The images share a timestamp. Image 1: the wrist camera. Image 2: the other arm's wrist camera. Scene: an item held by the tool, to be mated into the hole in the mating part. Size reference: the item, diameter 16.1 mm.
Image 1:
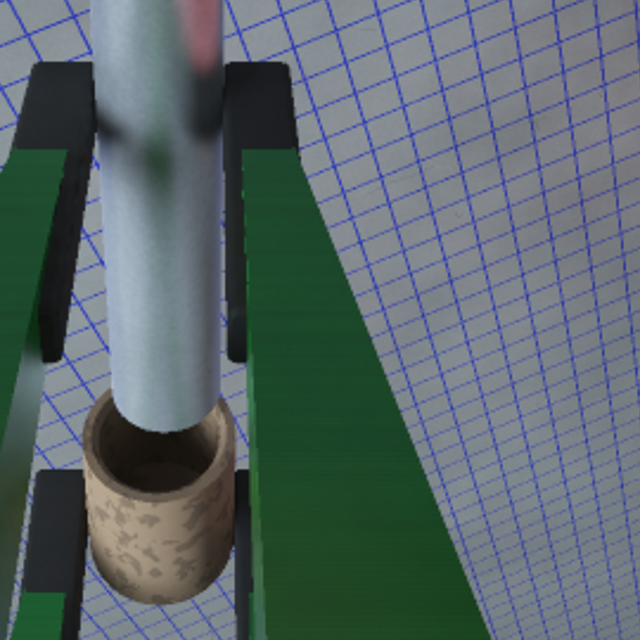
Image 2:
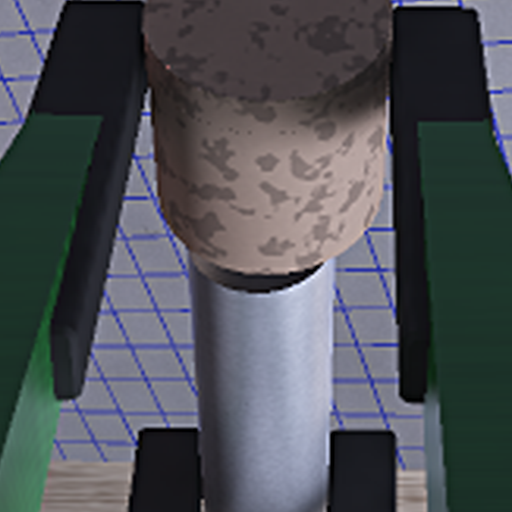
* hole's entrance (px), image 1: (159, 432)
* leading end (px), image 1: (166, 385)
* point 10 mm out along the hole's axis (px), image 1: (157, 386)
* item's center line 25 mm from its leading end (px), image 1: (163, 258)
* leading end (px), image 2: (260, 230)
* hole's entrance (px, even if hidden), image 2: (271, 180)
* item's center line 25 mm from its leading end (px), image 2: (263, 366)
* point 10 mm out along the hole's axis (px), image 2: (271, 242)
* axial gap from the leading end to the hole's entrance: 9.1 mm
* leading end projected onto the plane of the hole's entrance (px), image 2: (259, 174)
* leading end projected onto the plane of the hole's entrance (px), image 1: (167, 427)

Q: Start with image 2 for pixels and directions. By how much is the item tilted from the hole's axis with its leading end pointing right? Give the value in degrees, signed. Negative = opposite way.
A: 0.0

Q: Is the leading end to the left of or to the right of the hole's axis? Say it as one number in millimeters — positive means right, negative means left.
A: -1.2

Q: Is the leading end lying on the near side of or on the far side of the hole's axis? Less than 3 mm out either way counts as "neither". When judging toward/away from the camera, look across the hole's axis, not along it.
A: neither

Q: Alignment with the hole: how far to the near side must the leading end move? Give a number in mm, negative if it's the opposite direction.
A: 0.9

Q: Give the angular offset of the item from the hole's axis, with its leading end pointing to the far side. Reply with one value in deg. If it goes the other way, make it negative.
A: 0.0

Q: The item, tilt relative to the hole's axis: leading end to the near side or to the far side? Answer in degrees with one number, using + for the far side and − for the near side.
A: 0.0
